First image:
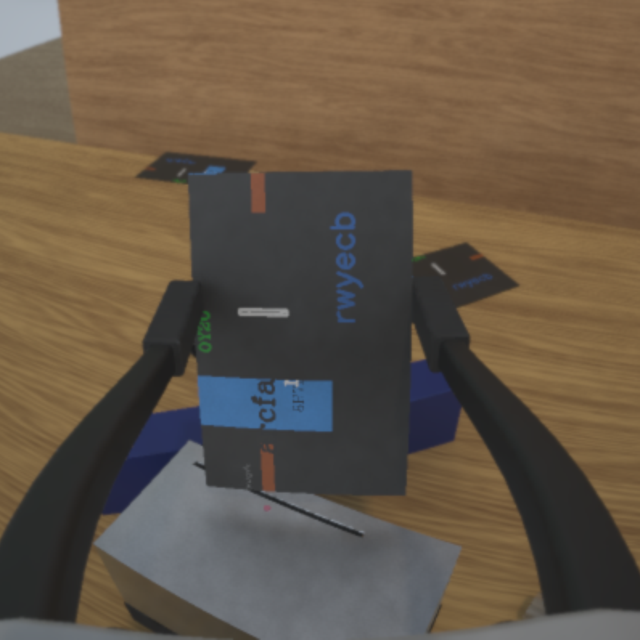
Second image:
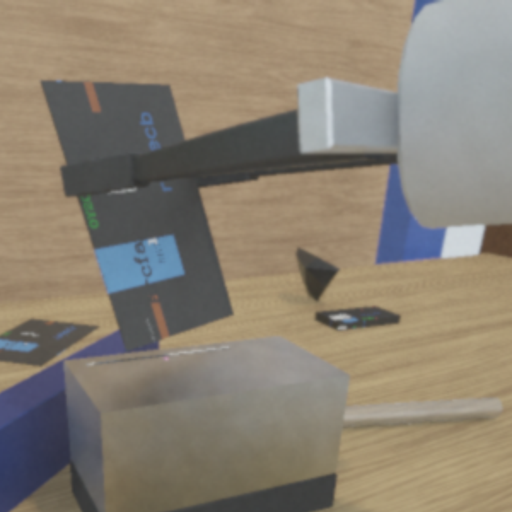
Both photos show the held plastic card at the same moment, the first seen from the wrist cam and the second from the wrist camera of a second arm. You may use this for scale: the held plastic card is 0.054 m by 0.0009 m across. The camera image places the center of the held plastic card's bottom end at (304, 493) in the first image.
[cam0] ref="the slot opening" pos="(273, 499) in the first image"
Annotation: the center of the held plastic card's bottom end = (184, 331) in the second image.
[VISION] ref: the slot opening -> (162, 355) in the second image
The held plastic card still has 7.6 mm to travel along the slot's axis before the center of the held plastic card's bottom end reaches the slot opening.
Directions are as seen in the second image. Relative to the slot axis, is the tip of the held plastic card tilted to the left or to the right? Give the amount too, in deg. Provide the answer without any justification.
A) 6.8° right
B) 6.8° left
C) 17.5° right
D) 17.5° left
C

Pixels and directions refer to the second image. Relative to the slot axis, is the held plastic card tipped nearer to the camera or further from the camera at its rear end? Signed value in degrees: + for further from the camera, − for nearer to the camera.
14.9

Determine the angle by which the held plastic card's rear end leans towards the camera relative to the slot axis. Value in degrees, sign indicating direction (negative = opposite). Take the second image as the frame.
-14.9

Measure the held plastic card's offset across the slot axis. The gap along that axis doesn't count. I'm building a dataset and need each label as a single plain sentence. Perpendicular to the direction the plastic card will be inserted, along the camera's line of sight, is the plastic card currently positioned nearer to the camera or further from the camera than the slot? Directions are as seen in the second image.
It is positioned further from the camera.

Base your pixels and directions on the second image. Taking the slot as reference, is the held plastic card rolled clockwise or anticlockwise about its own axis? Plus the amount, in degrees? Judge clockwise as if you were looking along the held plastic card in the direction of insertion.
21.2° anticlockwise

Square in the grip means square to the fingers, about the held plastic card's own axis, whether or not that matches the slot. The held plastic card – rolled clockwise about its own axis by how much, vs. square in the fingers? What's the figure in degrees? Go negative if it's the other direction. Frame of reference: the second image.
7.1

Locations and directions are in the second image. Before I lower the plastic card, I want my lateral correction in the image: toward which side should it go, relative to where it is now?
The left.

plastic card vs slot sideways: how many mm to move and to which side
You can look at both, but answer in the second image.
8.0 mm, left
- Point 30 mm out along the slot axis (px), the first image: (267, 432)
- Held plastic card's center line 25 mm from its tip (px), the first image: (302, 411)
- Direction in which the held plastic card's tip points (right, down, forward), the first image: [0.02, 1.00, 0.04]
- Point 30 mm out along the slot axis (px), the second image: (162, 271)
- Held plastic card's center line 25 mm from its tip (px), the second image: (164, 263)
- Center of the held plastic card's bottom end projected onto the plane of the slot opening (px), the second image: (184, 351)
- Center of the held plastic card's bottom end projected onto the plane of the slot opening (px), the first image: (304, 507)
